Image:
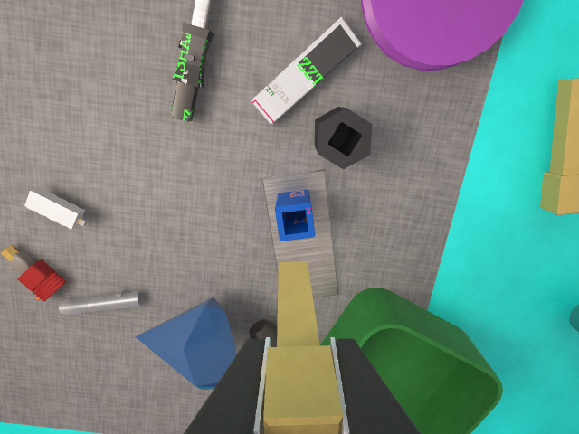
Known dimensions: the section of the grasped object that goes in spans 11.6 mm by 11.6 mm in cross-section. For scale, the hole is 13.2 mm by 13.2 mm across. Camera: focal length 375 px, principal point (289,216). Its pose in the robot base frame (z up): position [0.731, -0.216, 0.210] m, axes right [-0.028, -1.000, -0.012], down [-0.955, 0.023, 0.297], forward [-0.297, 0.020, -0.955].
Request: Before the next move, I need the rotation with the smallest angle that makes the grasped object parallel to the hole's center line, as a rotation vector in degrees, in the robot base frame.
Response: [-2, 2, 0]

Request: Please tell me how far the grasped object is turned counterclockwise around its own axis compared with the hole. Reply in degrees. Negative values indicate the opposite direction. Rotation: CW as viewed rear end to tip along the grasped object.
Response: -7

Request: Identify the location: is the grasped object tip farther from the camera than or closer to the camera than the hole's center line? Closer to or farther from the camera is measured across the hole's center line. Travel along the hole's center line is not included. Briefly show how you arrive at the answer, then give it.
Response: Tip at (293,274), hole at (295,222)
Gap along the axis ≈ 60.7 mm
Pushed straight in, it lands at (293,226)
Its miss has a component of 4.2 px farther from the camera
Scale that way ≈ 1.7 px/mm
Offset = 4.2 / 1.7 = 2.5 mm
Final answer: Farther

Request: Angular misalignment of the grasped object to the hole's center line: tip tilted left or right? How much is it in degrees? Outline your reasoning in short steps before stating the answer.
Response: Tip at (293,274)
50 mm back along its center line: (298,359)
If it were straight, that would be at (292,354)
The difference has a component of 5.5 px right
At about 3.59 px/mm, that's 5.5 / 3.59 = 1.5 mm
Its rear end leans asin(1.5 / 50) = 2° that way, so its tip points left
Final answer: 2° left

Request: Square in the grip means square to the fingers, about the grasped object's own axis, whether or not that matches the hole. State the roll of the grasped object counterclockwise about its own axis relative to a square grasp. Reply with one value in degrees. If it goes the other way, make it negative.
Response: 0

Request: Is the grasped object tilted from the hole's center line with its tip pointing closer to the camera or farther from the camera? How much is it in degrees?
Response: 2° closer

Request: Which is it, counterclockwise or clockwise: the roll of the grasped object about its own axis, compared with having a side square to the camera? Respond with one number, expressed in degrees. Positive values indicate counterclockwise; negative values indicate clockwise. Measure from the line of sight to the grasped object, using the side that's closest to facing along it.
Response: -2

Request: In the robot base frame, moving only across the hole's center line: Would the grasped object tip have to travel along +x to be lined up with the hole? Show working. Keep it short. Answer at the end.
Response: Move right ≈ 1.0 mm, along [-0.02, -1.00, 0.00]
Move farther from the camera ≈ -2.5 mm, along [-1.00, 0.02, 0.00]
x: 1.0 × -0.02 + -2.5 × -1.0 = 2.5 mm
Final answer: Yes

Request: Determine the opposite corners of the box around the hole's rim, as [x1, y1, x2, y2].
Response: [281, 209, 308, 235]

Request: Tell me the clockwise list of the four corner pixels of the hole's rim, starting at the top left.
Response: (281,212), (305,209), (308,232), (285,235)

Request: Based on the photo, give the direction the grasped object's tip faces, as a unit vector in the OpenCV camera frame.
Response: [-0.02, -0.32, 0.95]

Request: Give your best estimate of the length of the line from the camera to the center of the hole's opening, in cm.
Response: 20.9 cm

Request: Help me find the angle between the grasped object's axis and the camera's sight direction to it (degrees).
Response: 28

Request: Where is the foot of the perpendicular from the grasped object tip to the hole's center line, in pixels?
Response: (295,269)
